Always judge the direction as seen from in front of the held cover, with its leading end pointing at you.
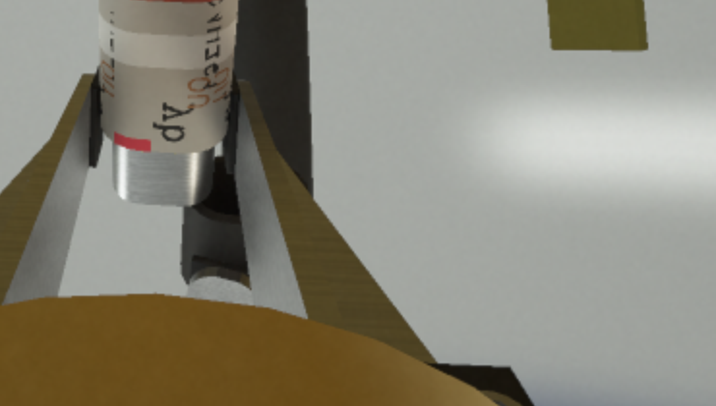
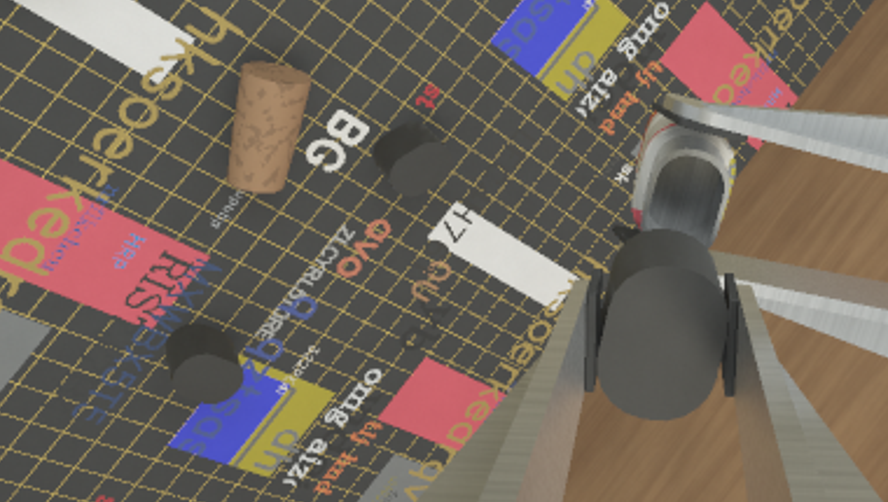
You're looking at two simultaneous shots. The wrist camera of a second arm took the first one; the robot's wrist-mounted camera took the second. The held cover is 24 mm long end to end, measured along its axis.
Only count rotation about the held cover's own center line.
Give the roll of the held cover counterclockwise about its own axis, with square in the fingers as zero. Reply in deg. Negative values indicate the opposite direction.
+11
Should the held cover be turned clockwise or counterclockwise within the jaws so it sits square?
Clockwise
